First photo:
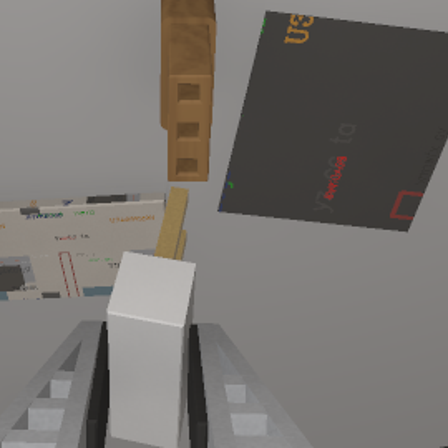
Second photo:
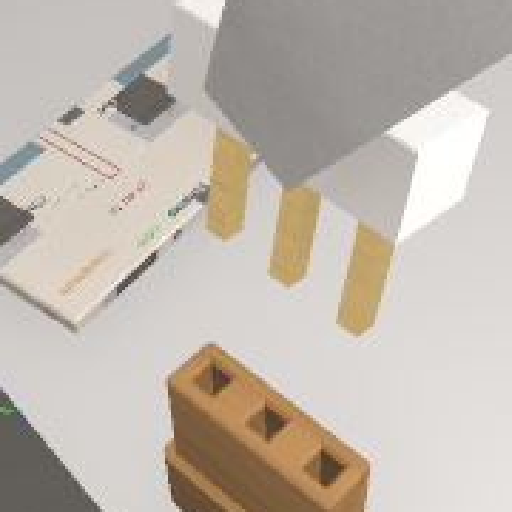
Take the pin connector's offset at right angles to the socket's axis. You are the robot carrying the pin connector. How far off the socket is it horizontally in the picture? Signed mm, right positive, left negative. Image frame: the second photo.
+3 mm
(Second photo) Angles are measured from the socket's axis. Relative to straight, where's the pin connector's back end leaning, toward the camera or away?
It's leaning away from the camera.
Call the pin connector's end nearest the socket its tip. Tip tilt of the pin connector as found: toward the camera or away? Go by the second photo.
As found, the tip is tilted 8° toward the camera.
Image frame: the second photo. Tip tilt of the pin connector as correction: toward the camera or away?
As correction, the tip should be tilted 8° away from the camera.
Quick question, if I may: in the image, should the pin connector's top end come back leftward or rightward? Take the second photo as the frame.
It should come back 7° leftward.
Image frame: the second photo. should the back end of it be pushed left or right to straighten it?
left
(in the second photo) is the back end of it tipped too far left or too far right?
right
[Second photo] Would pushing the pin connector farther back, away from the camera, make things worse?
Yes
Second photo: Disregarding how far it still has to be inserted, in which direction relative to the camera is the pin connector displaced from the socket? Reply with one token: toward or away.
away
